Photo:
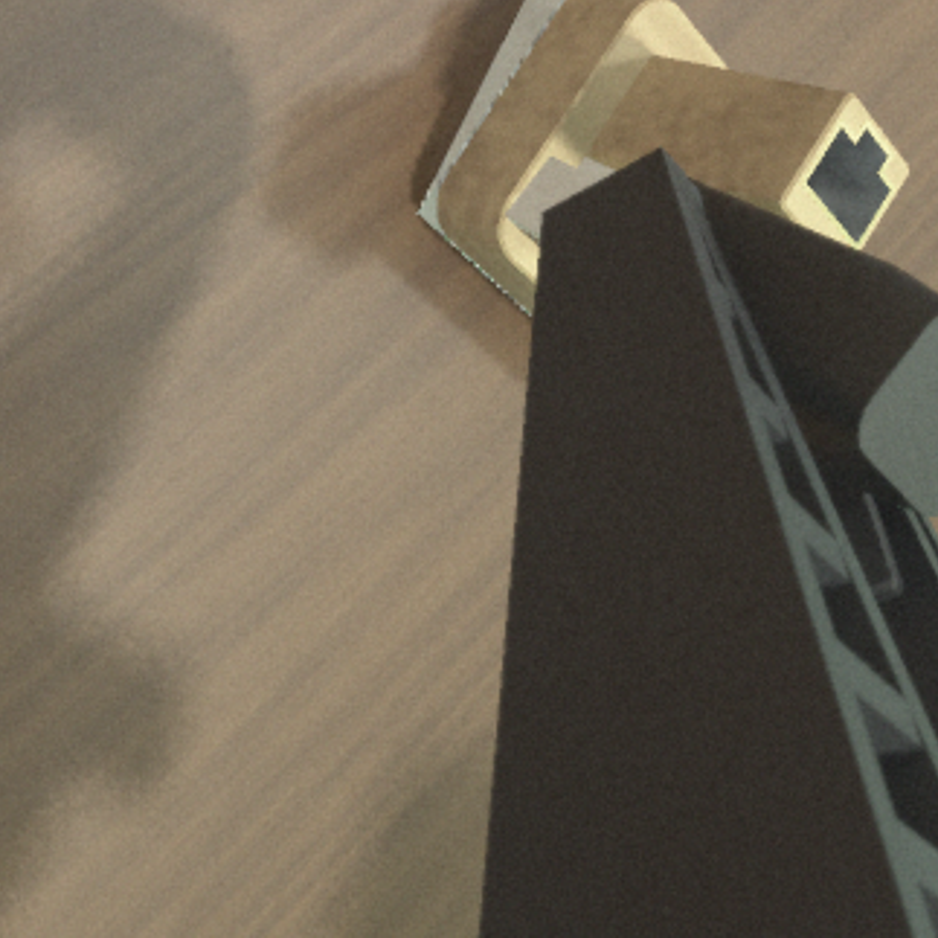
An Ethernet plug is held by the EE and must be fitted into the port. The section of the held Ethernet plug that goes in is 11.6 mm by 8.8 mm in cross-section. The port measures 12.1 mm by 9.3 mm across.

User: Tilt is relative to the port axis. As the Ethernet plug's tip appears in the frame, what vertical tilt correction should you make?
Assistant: Tip tilted down
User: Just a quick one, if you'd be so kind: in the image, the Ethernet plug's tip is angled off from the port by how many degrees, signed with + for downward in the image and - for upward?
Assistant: -6°
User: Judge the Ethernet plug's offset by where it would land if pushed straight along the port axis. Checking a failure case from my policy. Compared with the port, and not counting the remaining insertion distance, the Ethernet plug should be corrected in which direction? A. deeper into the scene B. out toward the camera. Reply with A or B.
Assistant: A
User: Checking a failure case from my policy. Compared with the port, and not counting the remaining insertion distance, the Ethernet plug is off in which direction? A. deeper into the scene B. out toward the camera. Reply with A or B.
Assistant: B
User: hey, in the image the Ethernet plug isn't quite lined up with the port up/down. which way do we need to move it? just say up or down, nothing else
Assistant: up
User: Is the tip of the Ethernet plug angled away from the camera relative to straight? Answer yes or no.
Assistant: yes
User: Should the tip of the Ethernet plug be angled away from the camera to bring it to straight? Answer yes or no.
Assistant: no
